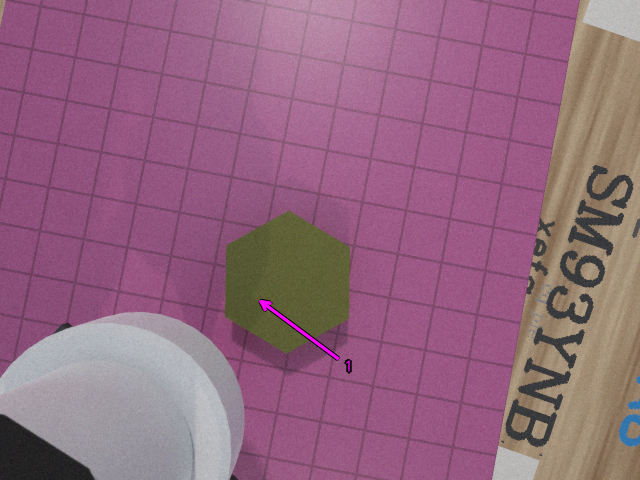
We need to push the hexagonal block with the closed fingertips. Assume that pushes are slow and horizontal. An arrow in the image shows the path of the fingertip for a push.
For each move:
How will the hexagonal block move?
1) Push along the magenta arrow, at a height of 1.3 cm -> It slides, and turns clockwise by about 35° (seen from above).
